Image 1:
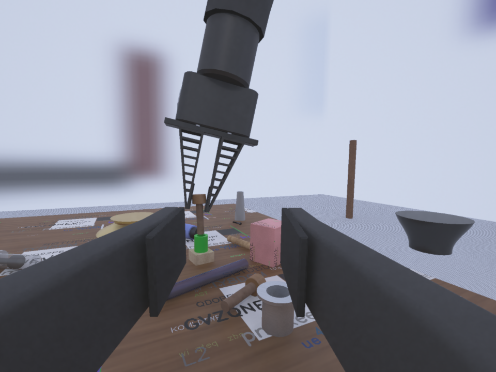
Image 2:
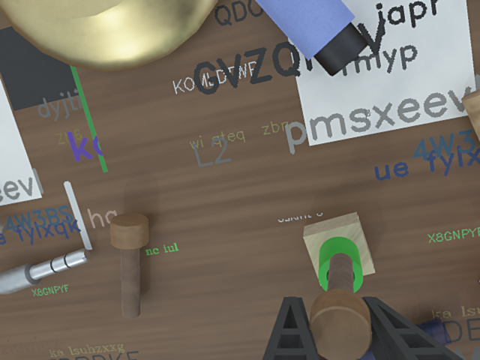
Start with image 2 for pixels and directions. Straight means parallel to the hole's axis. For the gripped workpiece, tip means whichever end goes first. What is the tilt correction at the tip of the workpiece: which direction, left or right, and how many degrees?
Left, 2°
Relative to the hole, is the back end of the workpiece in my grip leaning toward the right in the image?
No
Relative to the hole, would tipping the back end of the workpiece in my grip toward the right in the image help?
Yes
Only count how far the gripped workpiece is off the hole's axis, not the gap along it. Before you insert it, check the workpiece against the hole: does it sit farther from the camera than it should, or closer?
Closer
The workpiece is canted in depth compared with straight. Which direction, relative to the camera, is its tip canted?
Away from the camera
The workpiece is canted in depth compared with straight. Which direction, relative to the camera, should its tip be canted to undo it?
Toward the camera
